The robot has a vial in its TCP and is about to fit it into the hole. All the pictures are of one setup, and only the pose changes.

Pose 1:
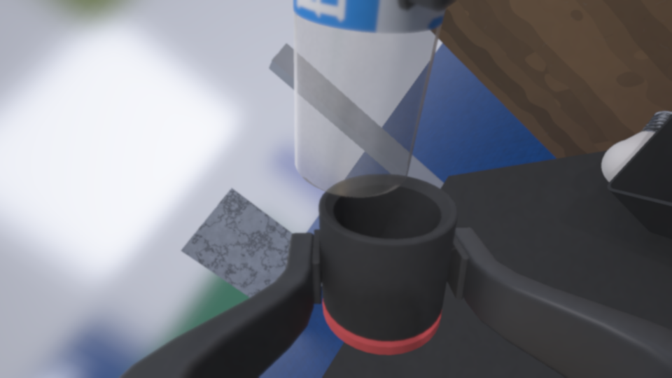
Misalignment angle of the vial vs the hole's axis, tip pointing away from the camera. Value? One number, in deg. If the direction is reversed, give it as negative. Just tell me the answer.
9
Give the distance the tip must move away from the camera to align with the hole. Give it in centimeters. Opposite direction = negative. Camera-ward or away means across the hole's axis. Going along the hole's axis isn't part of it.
0.37

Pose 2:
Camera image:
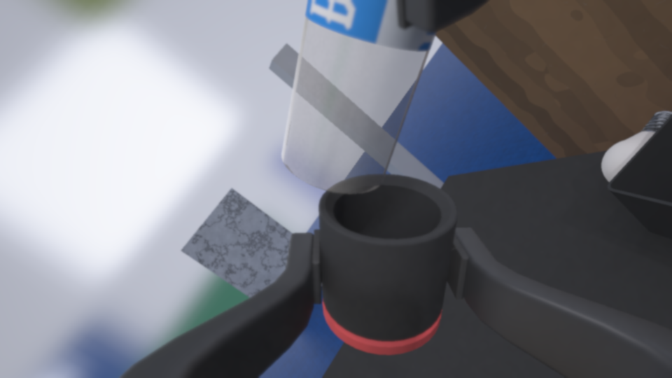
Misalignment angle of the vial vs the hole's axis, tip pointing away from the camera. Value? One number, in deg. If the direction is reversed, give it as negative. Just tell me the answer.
4
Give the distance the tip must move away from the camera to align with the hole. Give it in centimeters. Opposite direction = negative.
-0.23

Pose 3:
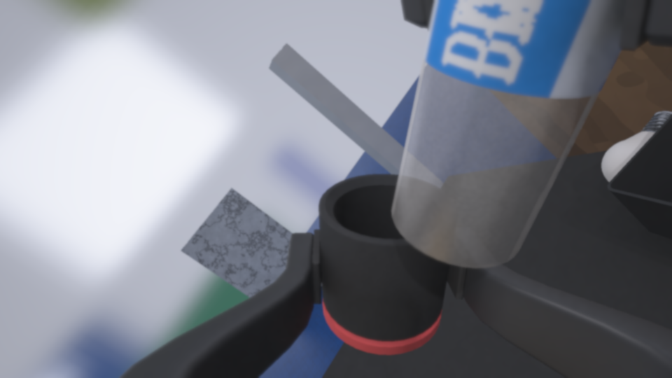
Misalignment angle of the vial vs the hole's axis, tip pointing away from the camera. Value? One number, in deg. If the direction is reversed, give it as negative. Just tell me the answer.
6
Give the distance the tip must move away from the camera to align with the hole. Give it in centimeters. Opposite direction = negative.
1.30

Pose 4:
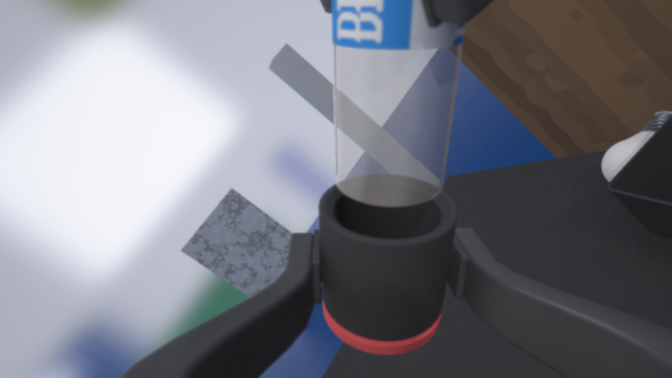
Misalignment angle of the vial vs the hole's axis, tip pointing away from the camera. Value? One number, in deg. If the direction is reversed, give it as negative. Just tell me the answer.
0
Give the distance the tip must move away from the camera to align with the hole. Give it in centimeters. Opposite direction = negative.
0.00

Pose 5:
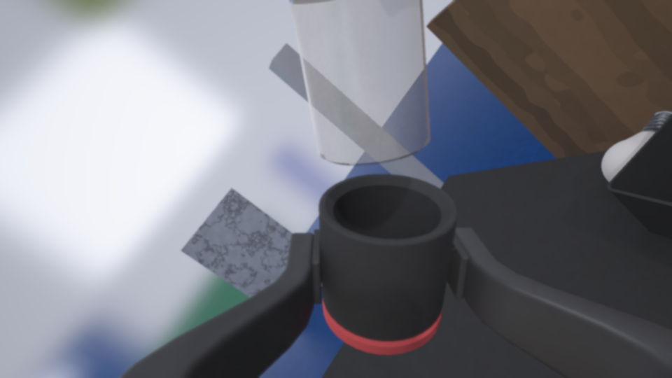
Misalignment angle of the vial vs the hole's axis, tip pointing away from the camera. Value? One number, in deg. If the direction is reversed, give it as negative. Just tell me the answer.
-4
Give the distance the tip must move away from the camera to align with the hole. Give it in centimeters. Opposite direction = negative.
0.07

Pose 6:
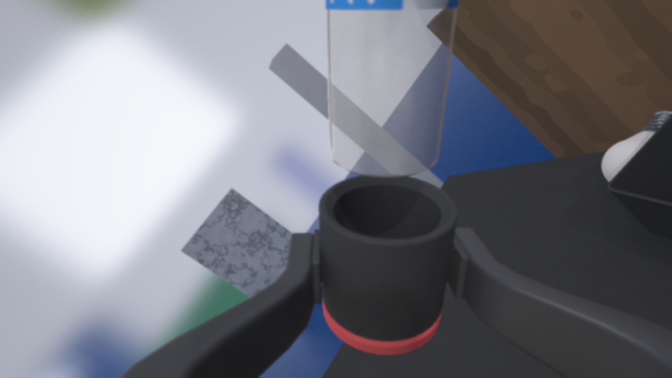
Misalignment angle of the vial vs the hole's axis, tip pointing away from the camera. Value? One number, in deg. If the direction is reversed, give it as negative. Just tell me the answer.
0
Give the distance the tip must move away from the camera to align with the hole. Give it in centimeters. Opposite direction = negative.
-0.19

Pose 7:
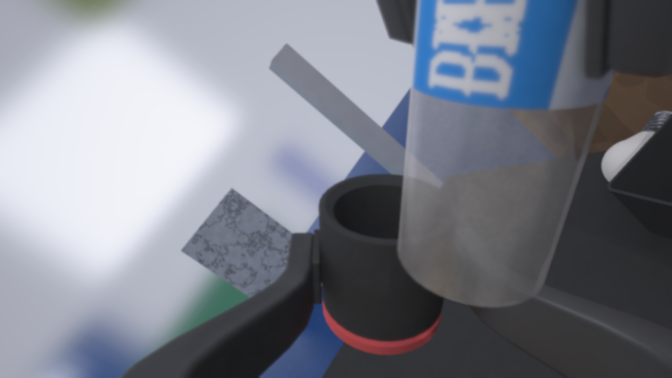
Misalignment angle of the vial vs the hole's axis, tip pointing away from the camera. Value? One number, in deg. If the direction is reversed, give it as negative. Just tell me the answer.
0
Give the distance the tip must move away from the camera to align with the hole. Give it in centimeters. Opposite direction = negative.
2.09

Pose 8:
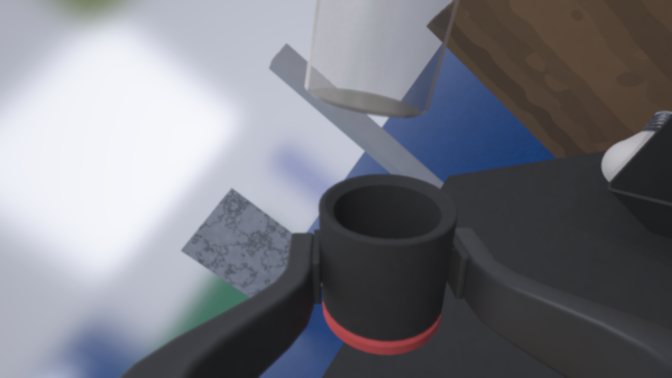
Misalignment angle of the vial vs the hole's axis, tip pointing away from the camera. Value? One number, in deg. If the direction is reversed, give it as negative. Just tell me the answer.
-4
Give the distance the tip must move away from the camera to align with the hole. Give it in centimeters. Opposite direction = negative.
0.43
